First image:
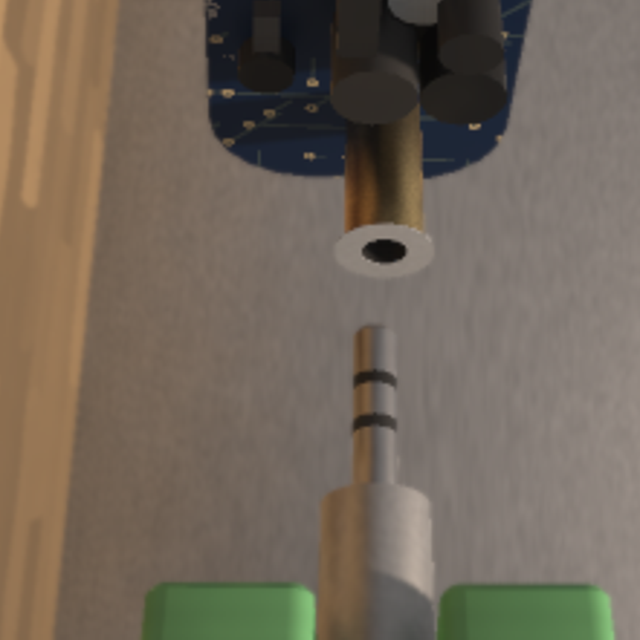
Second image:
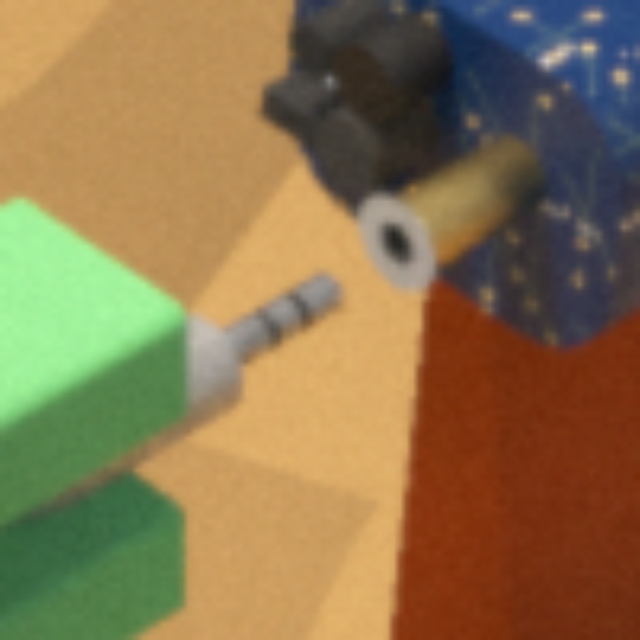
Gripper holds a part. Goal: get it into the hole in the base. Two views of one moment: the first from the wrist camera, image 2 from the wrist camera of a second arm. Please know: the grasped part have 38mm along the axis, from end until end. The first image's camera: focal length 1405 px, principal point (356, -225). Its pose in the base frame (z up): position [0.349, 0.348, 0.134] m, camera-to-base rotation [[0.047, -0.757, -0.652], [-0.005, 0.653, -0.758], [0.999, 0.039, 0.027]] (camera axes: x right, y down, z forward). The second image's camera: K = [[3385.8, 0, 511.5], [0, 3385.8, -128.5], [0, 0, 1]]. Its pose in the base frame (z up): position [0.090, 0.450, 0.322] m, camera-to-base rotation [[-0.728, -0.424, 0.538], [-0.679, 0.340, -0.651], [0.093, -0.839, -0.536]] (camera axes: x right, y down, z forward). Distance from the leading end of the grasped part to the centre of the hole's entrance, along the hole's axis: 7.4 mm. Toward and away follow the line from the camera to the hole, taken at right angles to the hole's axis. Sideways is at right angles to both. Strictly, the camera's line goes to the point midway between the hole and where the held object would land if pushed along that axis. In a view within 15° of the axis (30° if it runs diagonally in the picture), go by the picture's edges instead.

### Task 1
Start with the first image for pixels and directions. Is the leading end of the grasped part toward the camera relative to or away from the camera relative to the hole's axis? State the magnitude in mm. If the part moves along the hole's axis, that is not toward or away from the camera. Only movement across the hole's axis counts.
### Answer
0 mm
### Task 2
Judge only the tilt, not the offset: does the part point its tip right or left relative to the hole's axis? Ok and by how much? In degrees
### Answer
0°
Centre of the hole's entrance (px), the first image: (384, 251)
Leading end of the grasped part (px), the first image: (374, 331)
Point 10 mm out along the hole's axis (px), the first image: (385, 361)
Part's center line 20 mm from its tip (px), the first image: (375, 592)
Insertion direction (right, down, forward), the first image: [0.01, -0.65, 0.76]
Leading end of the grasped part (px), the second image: (333, 289)
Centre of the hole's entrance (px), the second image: (396, 244)
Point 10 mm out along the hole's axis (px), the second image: (311, 294)
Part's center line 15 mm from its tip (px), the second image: (199, 367)
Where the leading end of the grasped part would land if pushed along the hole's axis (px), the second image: (395, 252)
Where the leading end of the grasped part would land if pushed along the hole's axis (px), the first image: (374, 250)
